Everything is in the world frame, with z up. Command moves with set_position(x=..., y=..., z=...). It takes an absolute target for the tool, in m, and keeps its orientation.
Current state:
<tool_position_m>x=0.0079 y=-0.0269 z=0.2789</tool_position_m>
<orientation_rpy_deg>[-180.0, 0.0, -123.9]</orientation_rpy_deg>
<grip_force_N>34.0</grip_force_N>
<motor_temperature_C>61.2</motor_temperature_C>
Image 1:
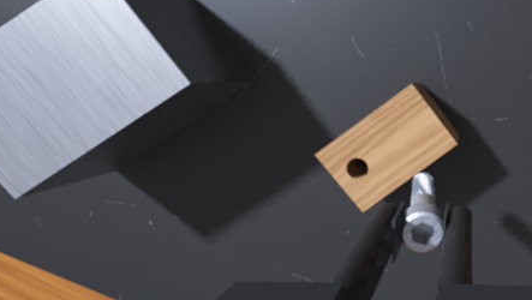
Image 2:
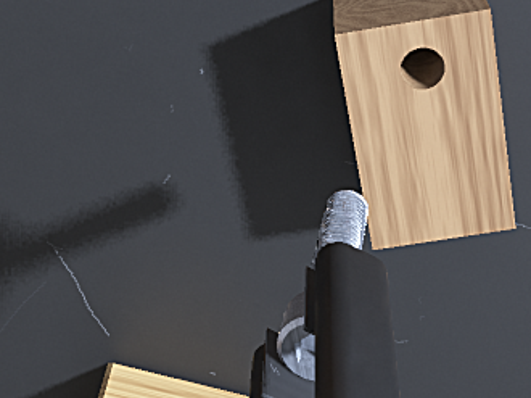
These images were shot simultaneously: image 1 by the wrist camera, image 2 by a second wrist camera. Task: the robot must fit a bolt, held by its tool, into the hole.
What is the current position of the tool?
x=0.0079 y=-0.0269 z=0.2789
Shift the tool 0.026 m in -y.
set_position(x=0.0079, y=-0.0529, z=0.2789)
